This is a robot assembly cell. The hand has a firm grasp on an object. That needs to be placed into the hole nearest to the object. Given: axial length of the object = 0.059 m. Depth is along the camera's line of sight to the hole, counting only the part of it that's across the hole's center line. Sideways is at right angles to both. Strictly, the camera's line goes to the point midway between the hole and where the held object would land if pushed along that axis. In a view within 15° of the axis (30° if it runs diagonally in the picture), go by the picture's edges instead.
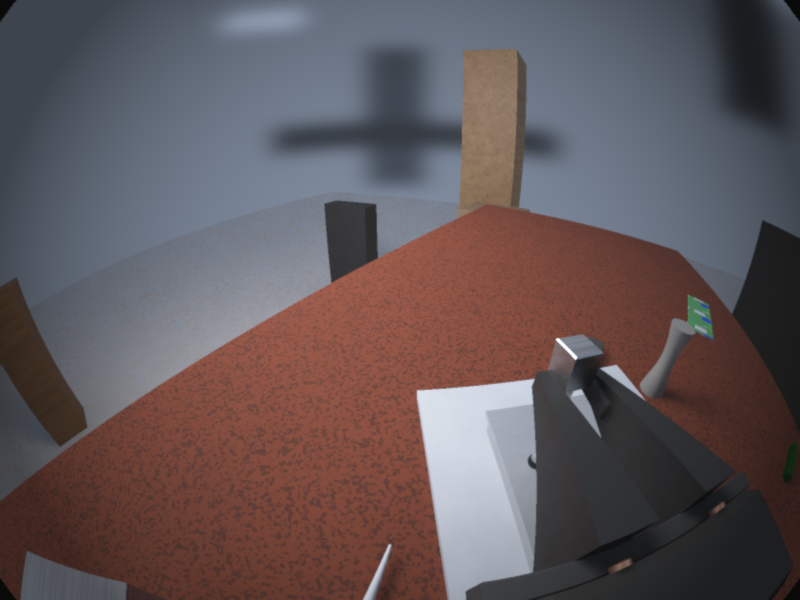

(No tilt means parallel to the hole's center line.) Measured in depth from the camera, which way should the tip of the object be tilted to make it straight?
Away from the camera
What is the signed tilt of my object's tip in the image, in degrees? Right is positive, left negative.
4°
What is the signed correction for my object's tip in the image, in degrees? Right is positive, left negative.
-4°
